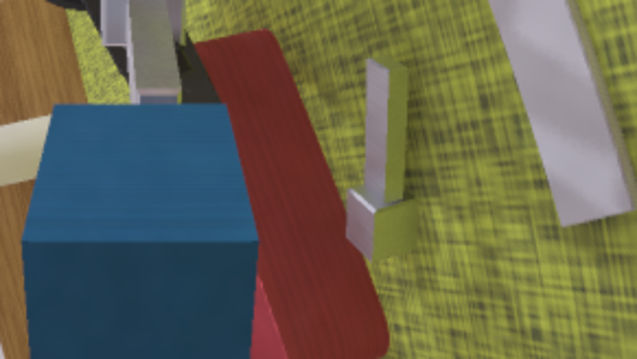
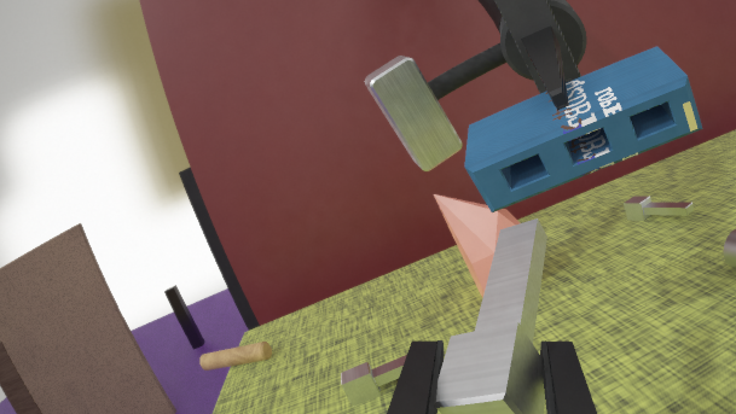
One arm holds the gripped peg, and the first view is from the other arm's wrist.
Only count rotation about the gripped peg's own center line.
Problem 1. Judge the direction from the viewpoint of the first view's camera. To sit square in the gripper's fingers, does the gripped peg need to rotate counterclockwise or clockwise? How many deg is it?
Counterclockwise, 27°

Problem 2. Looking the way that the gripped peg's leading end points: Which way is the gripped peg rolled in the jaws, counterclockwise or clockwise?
Counterclockwise

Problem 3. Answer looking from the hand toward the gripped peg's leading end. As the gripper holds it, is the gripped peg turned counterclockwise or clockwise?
Counterclockwise

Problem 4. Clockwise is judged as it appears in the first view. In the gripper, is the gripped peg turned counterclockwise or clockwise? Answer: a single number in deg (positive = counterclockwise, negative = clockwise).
-27
